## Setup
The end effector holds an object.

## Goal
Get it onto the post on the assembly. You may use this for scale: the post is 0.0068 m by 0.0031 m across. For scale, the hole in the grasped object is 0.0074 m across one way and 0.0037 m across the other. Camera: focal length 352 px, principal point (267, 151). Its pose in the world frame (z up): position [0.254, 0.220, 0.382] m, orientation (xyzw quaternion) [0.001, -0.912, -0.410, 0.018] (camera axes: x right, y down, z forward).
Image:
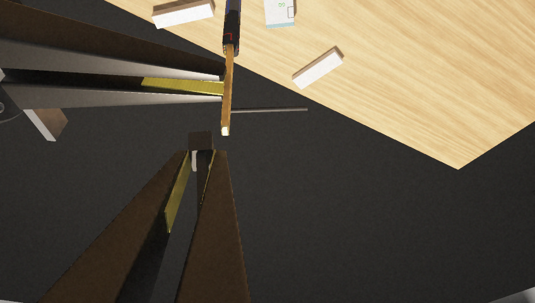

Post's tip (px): (224, 131)
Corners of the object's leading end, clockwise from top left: (188, 131), (211, 129), (214, 150), (193, 152)
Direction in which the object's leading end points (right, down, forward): [-0.13, -0.77, 0.63]
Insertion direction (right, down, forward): [-0.02, -0.81, 0.58]
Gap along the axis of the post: 4 mm
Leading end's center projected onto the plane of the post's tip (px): (202, 133)
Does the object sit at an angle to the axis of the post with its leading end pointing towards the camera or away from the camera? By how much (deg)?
4.9° away
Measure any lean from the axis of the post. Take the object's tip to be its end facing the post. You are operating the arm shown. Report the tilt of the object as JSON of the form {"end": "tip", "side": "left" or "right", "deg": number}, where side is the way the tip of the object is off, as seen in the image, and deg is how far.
{"end": "tip", "side": "left", "deg": 6.0}
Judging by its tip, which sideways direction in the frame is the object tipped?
Left
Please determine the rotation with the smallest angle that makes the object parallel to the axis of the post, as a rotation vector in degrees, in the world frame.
[-4, 7, -1]
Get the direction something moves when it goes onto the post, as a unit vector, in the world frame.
[-0.01, -0.11, -0.99]
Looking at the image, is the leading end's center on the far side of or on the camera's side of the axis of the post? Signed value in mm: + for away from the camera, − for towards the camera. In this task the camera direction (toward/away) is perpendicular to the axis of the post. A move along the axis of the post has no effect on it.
3
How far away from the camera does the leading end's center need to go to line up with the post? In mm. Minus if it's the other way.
-3
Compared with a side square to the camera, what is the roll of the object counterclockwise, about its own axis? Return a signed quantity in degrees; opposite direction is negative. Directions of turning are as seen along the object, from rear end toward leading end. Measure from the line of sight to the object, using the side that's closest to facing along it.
6.4
